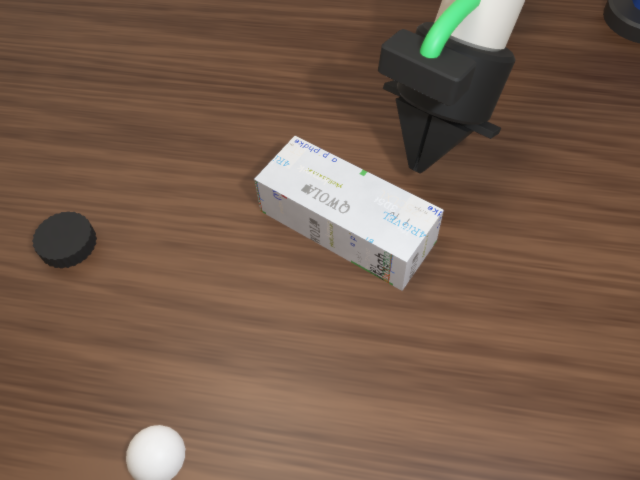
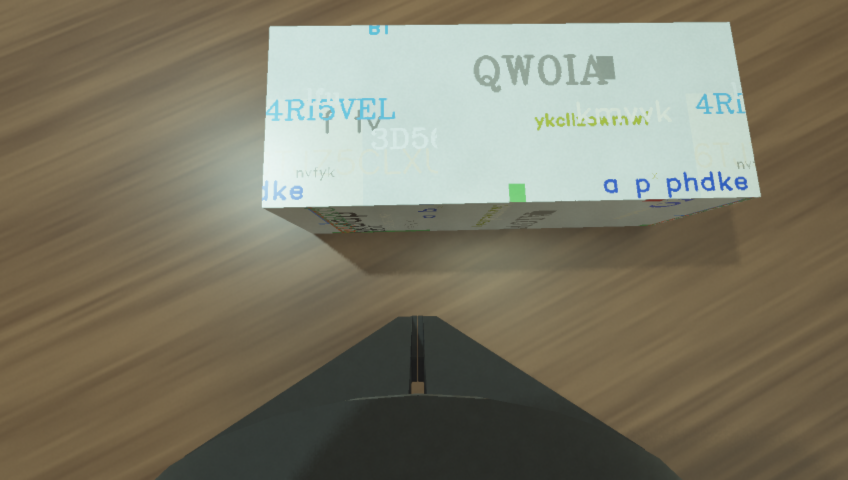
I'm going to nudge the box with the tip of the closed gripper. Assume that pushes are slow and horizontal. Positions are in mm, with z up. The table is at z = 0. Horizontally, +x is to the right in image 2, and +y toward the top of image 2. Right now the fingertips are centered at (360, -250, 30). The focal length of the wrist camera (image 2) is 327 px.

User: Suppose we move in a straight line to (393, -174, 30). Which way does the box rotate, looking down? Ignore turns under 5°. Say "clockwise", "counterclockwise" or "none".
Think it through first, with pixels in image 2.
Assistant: The push goes from (417, 325) to (510, 110).
In image 2, it goes mostly up.
The center of mass is at (492, 142). Projected to the push's height, it's at (496, 133).
The push's line passes through the center of mass.
Pushing up, through the center of mass, slides it with almost no turn.
Answer: none

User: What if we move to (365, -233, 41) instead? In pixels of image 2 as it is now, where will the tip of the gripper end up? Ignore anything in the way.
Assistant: (434, 271)

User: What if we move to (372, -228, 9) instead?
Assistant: (447, 263)

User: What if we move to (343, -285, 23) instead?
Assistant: (365, 433)

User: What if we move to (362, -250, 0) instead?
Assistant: (422, 317)

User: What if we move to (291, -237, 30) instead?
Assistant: (208, 286)
